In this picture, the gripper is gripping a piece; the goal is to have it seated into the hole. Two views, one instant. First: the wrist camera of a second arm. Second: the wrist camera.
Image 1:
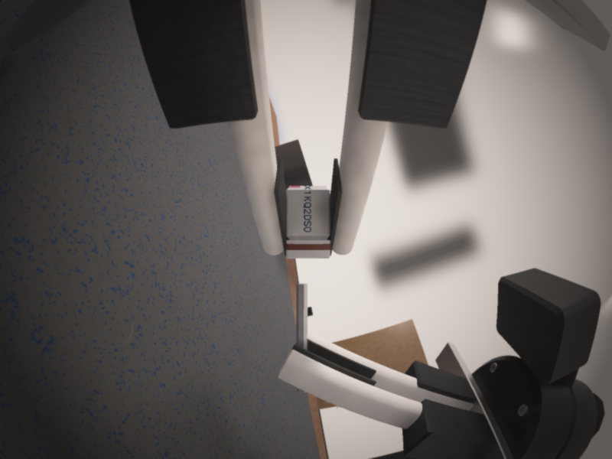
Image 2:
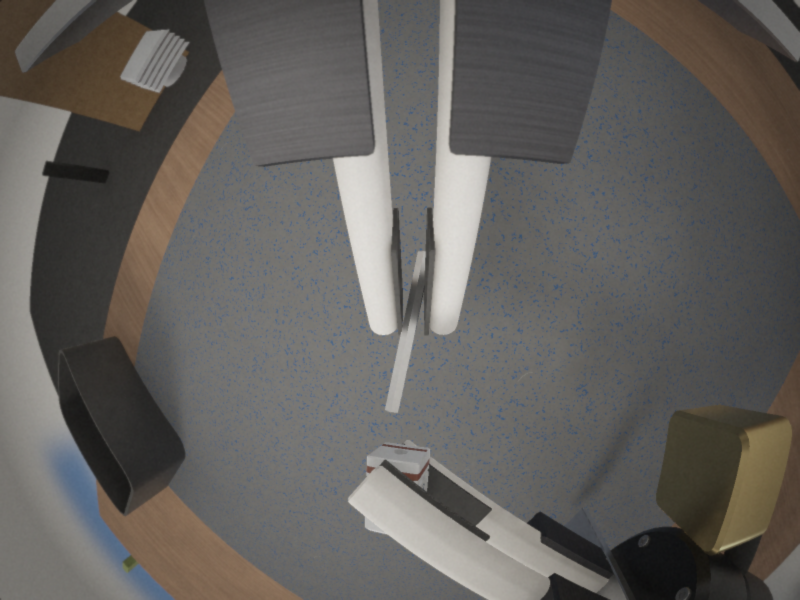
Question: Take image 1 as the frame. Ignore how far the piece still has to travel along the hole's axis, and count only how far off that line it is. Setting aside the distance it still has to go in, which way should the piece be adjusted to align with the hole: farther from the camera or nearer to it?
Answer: Nearer
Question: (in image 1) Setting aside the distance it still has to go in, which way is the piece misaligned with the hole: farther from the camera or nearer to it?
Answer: Farther
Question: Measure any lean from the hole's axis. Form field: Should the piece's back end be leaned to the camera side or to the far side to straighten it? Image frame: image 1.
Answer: The back end should be leaned 9° to the far side.
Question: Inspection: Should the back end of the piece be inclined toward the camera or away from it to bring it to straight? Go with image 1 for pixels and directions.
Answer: The back end should be inclined 9° away from the camera.
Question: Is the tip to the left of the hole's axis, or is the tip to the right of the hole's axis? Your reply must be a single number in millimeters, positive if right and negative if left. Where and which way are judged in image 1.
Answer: -2.2
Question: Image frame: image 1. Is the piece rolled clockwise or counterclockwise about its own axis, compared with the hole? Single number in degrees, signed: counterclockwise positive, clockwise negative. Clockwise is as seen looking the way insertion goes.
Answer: 9
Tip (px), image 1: [302, 283]
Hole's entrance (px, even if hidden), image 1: [308, 256]
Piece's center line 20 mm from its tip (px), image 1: [301, 335]
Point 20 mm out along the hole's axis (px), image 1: [308, 310]
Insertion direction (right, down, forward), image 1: [0.00, -1.00, 0.00]
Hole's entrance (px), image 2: [400, 451]
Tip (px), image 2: [391, 411]
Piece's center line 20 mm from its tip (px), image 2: [406, 340]
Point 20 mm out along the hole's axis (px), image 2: [404, 380]
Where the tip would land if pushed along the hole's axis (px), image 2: [389, 447]
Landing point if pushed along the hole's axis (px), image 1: [301, 255]
